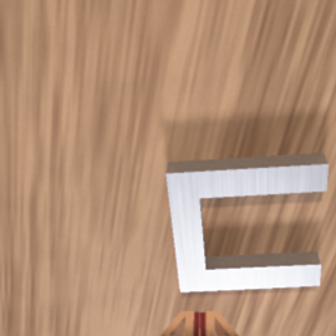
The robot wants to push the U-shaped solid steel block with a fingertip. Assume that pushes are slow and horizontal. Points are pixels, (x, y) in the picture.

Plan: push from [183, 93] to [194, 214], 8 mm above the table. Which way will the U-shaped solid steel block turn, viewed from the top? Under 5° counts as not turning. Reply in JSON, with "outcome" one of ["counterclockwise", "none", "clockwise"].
{"outcome": "counterclockwise"}
